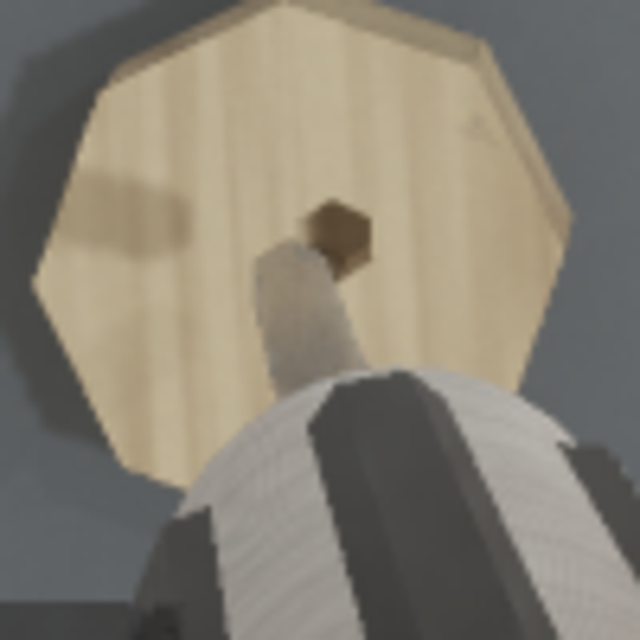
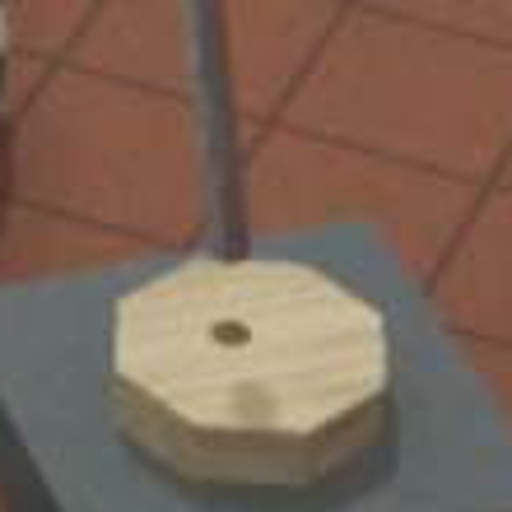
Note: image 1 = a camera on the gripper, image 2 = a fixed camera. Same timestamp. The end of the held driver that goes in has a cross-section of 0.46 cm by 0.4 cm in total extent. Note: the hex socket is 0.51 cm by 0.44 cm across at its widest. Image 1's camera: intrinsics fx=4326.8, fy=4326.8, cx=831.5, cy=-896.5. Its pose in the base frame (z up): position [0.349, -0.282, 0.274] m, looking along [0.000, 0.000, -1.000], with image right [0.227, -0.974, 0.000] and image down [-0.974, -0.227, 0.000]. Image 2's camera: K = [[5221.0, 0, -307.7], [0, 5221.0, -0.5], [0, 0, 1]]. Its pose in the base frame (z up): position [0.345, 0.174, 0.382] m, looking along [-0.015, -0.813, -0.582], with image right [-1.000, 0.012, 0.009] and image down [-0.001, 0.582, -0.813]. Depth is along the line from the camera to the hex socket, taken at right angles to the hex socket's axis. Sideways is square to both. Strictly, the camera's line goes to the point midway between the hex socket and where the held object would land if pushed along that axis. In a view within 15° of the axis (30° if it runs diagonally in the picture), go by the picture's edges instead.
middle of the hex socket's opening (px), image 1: (334, 241)
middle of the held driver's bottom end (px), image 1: (288, 278)
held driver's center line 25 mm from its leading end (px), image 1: (311, 349)
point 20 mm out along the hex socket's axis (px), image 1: (291, 338)
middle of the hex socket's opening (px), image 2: (230, 333)
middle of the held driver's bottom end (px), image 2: (232, 256)
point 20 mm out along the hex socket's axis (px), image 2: (243, 188)
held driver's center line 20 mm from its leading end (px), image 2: (213, 95)
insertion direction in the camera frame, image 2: [-0.01, 0.81, 0.58]
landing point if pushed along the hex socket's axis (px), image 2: (225, 341)
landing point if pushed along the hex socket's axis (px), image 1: (314, 223)

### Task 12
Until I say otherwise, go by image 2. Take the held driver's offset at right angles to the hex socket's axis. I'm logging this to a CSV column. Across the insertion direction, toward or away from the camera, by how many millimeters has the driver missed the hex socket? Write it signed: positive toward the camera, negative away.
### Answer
1.5

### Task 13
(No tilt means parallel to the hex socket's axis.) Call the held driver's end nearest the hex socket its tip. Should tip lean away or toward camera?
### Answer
away

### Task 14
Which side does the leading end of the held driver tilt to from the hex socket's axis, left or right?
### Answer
right

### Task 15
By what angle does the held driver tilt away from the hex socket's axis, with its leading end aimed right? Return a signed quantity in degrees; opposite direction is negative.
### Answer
10

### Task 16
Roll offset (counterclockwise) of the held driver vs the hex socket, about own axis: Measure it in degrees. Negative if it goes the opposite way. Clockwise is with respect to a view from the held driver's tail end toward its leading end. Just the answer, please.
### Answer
-4
